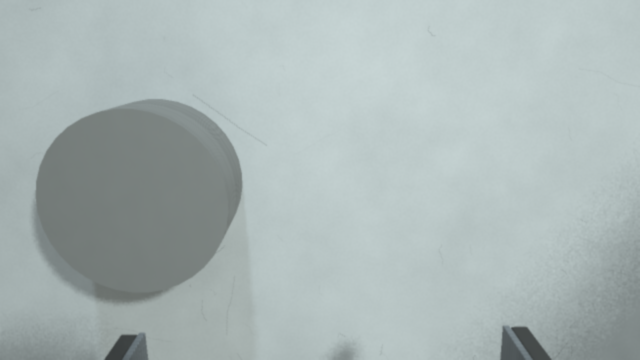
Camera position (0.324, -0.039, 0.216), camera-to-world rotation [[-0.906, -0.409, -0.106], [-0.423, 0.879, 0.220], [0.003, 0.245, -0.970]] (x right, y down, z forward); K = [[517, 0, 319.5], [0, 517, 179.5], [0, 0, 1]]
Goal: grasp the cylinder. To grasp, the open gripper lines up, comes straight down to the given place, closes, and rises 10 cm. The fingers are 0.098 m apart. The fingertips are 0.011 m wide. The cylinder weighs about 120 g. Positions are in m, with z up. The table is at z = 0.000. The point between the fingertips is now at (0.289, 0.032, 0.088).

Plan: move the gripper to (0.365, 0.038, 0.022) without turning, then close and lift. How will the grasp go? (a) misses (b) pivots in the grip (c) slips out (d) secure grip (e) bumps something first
d

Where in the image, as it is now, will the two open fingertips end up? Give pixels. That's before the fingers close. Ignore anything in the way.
(11, 191) and (264, 186)

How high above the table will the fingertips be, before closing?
0.022 m

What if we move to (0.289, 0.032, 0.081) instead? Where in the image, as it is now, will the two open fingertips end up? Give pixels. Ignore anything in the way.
(155, 335) and (492, 329)

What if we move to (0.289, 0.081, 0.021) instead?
(157, 353) and (388, 349)
